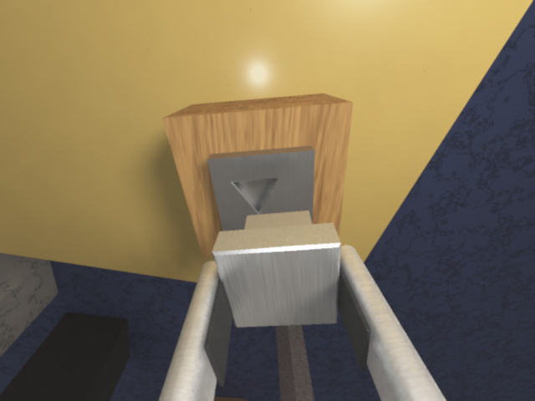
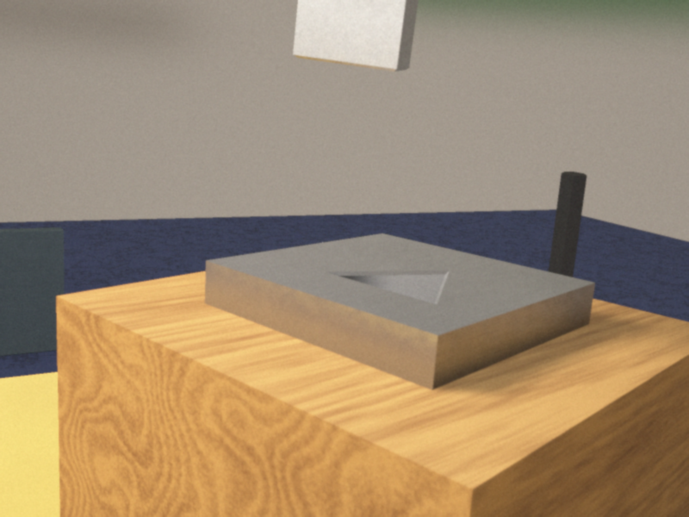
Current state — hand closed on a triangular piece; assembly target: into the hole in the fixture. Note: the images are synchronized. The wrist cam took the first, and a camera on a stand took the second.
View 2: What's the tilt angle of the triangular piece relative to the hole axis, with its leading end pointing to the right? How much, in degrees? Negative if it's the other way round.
-2.9
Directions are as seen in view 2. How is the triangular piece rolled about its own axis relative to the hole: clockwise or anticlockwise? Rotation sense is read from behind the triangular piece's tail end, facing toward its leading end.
Anticlockwise
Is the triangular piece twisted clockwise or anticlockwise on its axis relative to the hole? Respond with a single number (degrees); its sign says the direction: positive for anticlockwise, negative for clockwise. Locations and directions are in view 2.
+2.6
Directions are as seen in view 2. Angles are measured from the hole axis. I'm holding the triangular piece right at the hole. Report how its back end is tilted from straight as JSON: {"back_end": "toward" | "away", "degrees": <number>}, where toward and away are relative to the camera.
{"back_end": "toward", "degrees": 2.6}
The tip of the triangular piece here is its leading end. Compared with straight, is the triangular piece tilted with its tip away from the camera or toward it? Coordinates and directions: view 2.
It's tilted with its tip away from the camera.
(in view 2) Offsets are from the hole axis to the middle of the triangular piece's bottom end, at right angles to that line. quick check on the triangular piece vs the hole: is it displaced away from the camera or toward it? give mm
away from the camera, 5.0 mm
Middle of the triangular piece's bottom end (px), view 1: x=279, y=226
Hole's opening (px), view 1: x=256, y=192
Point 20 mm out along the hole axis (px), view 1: x=256, y=204
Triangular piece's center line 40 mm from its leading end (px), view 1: x=280, y=280
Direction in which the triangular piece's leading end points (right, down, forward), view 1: [0.03, -0.49, 0.87]
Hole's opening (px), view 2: x=403, y=281
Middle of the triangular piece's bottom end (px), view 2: x=365, y=66
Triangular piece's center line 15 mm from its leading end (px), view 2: x=372, y=8
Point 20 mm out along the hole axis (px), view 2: x=409, y=211
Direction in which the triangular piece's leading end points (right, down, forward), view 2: [-0.12, 0.96, 0.27]
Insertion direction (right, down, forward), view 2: [-0.07, 0.97, 0.22]
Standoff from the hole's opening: 57.9 mm
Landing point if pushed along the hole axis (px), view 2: x=350, y=272
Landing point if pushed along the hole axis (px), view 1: x=273, y=184
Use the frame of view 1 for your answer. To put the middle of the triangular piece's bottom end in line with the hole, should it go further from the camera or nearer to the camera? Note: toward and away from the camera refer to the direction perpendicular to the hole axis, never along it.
Further
